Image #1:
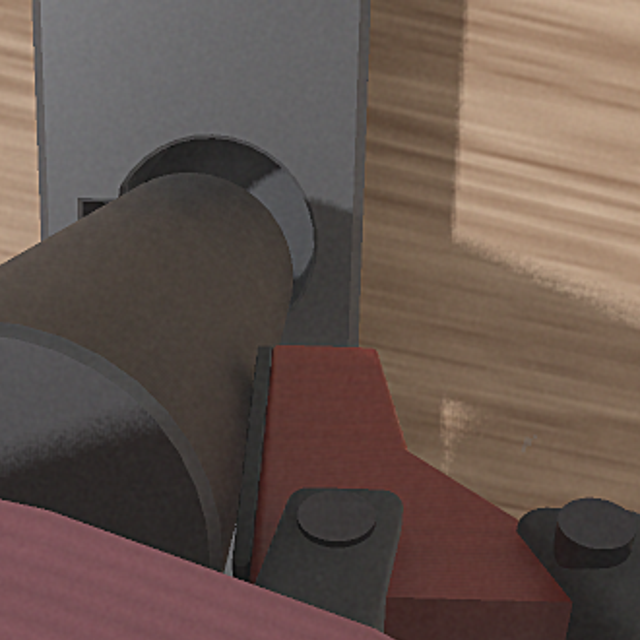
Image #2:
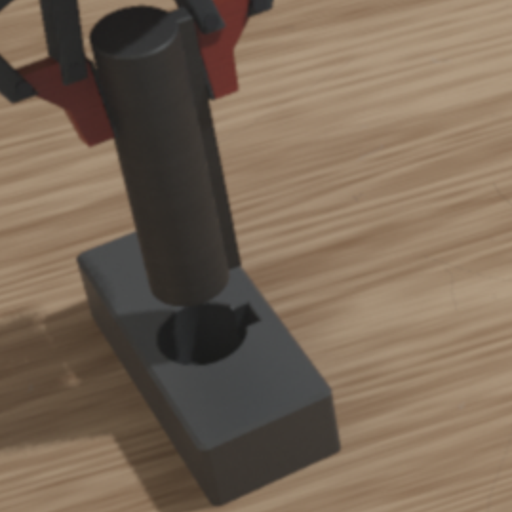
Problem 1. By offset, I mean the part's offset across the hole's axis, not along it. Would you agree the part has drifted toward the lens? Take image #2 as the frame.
No
